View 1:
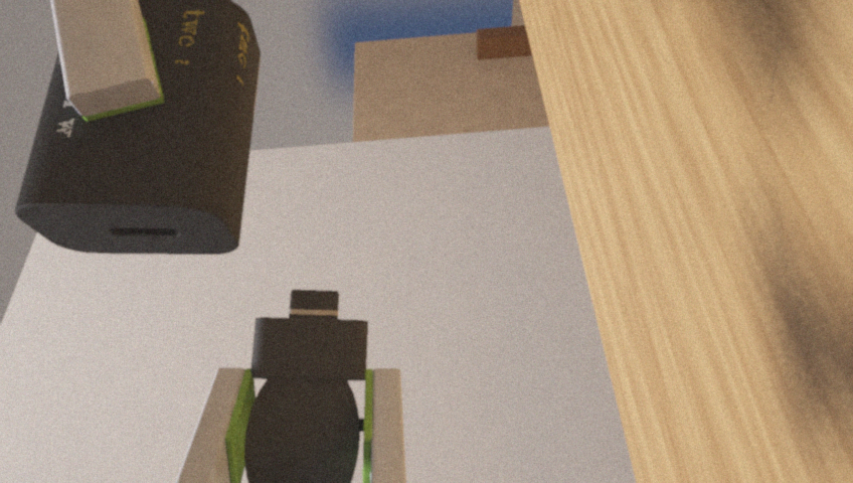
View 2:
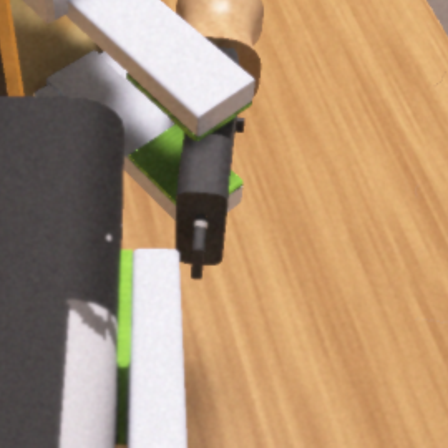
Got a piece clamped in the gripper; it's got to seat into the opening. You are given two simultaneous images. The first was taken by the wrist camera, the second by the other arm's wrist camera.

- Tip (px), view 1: [315, 290]
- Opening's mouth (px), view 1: [144, 232]
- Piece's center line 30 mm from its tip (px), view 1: [304, 450]
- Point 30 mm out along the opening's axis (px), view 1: [110, 422]
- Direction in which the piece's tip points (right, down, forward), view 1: [0.01, -0.96, 0.29]
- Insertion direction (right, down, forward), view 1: [-0.01, -0.92, 0.38]
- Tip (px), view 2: [197, 265]
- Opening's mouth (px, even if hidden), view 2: [45, 181]
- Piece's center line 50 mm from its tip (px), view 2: [218, 28]
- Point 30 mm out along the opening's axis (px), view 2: [61, 19]
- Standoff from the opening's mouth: 3.0 mm
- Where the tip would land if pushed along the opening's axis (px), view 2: [197, 282]
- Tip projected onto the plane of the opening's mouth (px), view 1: [316, 276]
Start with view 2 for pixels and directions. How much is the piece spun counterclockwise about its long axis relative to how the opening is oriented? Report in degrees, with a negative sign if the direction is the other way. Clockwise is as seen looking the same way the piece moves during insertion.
-2
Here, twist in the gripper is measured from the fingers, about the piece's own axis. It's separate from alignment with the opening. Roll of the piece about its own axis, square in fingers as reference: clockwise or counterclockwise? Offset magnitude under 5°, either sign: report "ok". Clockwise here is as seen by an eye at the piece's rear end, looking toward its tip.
ok
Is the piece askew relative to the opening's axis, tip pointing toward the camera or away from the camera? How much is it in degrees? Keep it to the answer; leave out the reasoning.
Away, 1°
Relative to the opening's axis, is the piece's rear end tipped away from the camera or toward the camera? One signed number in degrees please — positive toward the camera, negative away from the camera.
1
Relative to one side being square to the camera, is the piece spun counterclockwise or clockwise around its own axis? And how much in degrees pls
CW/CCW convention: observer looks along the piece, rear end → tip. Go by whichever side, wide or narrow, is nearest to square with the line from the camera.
Clockwise, 1°
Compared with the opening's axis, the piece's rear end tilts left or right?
Right
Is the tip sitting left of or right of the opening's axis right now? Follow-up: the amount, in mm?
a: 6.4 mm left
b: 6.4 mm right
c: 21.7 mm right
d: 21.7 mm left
c
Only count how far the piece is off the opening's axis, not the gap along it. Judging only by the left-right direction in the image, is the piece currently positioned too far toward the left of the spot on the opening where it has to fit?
No
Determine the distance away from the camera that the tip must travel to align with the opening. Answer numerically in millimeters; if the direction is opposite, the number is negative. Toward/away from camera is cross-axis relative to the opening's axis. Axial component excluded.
-25.5
